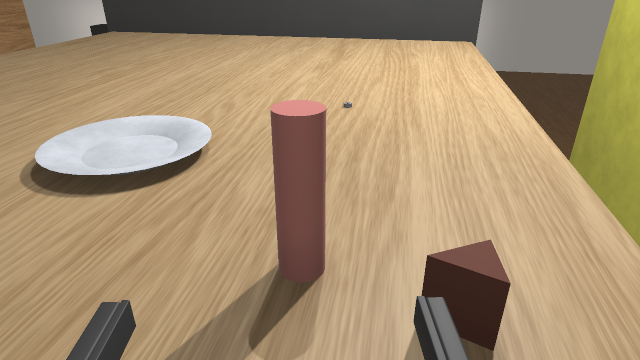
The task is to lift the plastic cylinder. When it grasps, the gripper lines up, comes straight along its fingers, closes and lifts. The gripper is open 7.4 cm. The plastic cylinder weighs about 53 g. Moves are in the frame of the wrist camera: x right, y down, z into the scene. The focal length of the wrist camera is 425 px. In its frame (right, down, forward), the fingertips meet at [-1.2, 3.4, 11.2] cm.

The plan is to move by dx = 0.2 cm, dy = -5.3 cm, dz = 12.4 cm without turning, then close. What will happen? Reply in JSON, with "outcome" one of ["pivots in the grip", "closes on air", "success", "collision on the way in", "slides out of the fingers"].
{"outcome": "success"}

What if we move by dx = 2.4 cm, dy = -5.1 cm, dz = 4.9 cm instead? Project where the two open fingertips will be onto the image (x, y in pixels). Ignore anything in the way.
[253, 135] and [448, 134]

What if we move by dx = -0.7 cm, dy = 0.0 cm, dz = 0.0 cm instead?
[107, 312] and [388, 308]
